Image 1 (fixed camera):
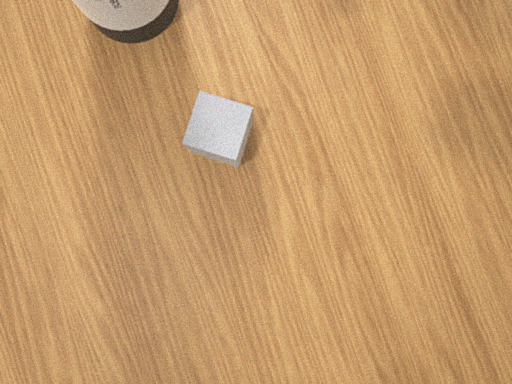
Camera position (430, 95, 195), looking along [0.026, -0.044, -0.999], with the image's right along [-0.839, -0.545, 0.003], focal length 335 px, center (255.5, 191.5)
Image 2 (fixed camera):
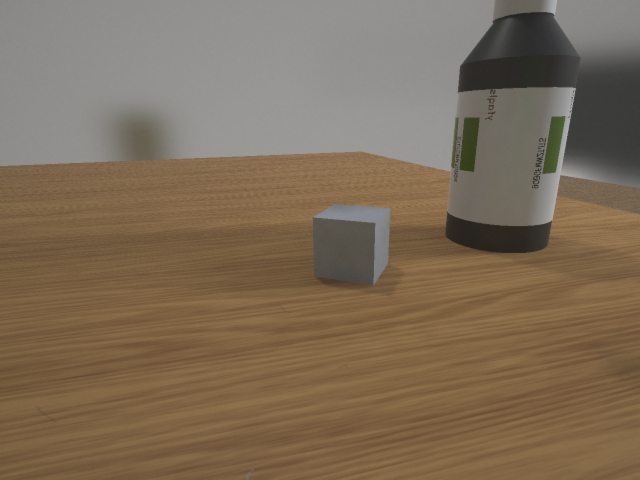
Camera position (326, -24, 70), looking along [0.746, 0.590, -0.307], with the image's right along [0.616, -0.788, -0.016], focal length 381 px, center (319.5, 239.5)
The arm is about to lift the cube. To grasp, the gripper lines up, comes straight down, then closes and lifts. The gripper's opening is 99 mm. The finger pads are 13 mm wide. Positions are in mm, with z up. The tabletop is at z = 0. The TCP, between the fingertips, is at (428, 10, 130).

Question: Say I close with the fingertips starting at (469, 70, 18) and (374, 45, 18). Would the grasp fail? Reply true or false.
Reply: true
